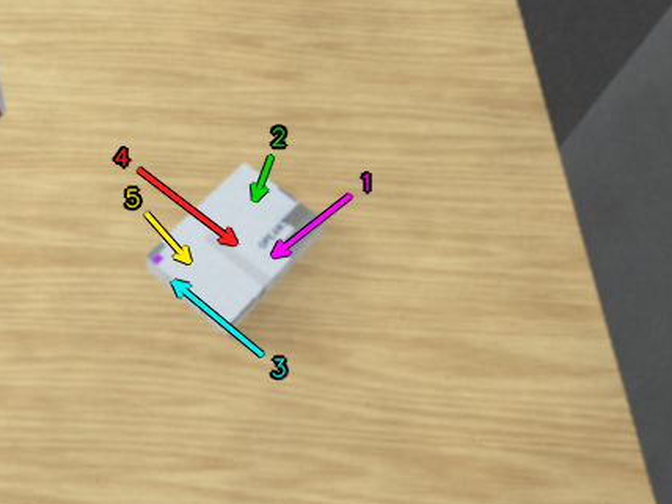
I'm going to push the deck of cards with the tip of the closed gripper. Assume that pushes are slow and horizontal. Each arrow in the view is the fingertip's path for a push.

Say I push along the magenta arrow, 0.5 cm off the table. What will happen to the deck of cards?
It slides, and turns clockwise by about 20° (seen from above).
